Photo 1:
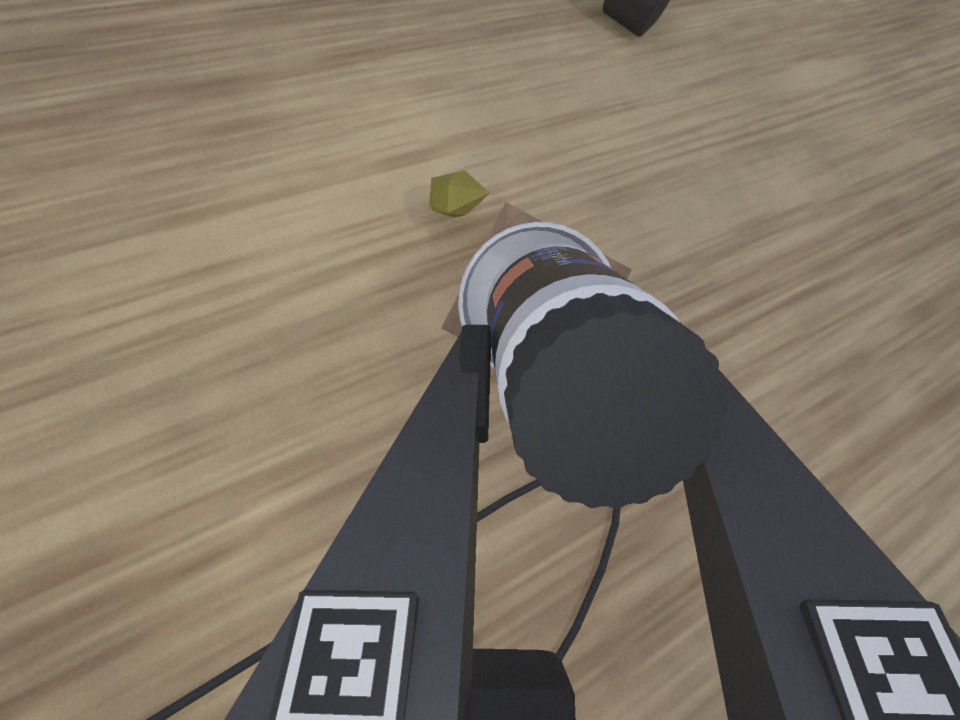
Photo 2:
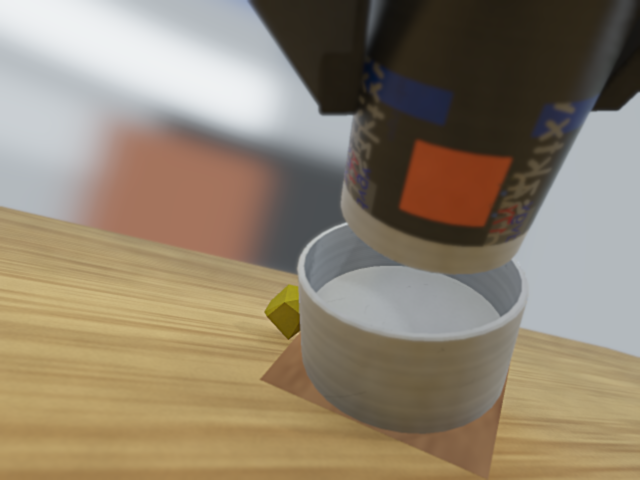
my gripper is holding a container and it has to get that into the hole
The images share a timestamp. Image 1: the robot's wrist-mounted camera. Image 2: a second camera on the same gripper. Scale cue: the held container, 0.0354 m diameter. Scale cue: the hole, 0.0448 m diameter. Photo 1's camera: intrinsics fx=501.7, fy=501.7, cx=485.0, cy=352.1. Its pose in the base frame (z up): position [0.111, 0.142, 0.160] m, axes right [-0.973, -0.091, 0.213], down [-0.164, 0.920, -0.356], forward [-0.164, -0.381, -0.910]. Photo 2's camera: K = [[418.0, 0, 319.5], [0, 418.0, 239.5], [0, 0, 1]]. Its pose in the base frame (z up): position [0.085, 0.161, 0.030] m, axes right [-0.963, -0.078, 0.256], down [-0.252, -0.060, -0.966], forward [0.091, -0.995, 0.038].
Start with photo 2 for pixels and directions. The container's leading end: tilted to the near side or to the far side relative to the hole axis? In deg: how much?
far side, 9°
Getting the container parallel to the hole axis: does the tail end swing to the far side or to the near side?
far side
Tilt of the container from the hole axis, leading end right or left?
left
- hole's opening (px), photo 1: (537, 304)
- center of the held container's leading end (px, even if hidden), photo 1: (549, 307)
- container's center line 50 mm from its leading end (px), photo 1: (594, 378)
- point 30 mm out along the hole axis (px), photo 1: (543, 312)
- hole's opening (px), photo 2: (408, 263)
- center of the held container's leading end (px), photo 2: (427, 219)
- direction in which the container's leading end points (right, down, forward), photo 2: [-0.08, 0.77, 0.63]
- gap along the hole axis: 10.4 mm
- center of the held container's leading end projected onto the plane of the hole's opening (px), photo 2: (421, 263)
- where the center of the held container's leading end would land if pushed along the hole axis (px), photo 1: (547, 304)
